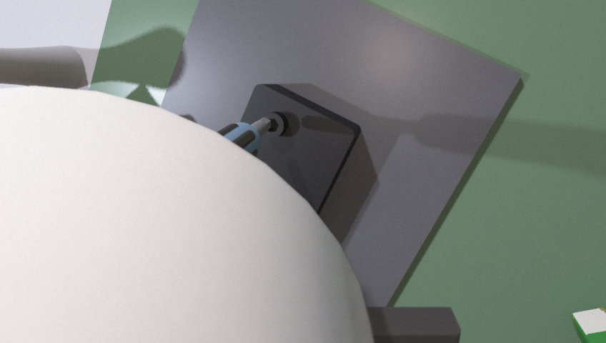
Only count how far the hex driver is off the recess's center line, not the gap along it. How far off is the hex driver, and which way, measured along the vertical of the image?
1 mm toward the top
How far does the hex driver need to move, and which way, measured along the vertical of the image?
1 mm toward the bottom
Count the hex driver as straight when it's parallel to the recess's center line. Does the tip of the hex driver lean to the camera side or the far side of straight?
It leans to the far side, by 4.3°.
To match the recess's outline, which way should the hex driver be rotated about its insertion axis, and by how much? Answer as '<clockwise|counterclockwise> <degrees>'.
clockwise 23.9
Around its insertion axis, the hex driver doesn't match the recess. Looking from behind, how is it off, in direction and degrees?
Counter-clockwise by 23.9°
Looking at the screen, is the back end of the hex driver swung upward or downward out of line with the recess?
downward
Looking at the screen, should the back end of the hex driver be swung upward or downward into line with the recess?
upward
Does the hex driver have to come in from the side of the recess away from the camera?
No
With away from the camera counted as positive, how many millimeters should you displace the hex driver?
1 mm
